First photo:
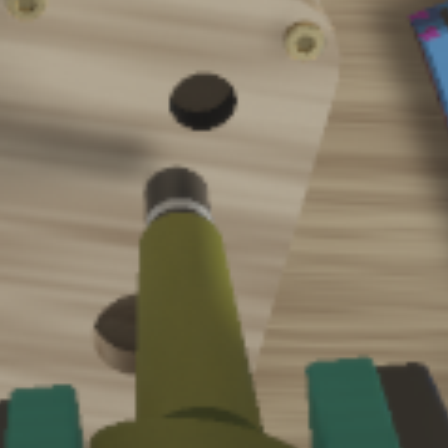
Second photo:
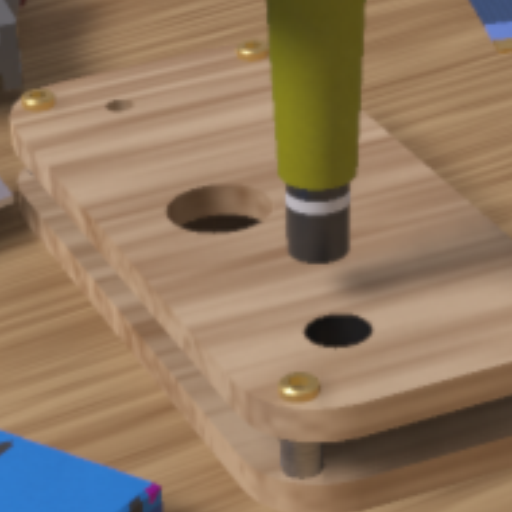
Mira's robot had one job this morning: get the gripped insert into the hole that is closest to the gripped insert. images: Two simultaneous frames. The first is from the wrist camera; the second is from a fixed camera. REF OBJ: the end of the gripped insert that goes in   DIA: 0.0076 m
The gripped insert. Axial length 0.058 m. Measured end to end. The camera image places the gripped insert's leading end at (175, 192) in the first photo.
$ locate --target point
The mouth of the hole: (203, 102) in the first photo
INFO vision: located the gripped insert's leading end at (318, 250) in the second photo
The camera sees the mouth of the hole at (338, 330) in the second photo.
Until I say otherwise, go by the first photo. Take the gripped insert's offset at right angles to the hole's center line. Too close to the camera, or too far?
Too far.
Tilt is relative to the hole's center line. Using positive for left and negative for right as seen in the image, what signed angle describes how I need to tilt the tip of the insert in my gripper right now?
2°
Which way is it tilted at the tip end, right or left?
right
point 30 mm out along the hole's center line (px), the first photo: (236, 263)
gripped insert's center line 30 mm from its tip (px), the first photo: (193, 377)
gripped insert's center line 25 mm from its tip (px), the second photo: (316, 52)
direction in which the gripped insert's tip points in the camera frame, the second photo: [0.04, 0.82, 0.57]
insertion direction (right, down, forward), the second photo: [0.07, 0.81, 0.58]
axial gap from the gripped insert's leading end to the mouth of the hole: 0.006 m
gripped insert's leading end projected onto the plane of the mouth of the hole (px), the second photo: (320, 293)
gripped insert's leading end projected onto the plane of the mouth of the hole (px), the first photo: (171, 164)
